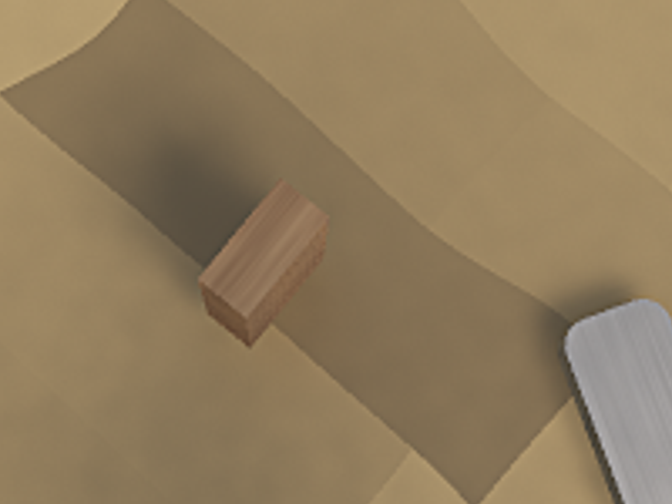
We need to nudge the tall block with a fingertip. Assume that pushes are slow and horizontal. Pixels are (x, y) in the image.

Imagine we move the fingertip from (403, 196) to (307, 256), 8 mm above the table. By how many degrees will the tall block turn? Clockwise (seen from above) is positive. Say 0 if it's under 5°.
0

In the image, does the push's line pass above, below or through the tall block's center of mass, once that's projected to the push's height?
Through it

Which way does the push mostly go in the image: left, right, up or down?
left
